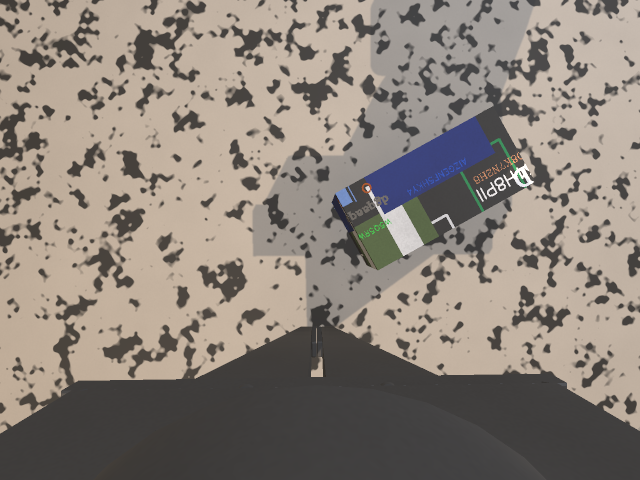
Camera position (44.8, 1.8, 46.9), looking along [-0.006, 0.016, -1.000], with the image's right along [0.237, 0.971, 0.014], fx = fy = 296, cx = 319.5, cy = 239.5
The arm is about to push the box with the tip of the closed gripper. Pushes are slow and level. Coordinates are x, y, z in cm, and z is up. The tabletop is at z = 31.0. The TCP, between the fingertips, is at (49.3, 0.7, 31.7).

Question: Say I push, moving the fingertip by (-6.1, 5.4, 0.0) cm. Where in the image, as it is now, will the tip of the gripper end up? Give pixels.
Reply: (391, 192)

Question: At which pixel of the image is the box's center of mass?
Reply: (423, 193)

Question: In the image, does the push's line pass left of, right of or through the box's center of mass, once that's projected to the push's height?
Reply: Left of it

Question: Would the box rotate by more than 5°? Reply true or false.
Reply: true

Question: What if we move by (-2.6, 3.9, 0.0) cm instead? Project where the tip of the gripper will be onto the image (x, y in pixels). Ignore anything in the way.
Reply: (379, 265)

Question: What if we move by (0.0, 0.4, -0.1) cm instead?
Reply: (324, 330)

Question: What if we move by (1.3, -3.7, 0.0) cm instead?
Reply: (251, 374)

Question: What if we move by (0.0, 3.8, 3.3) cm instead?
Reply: (408, 334)
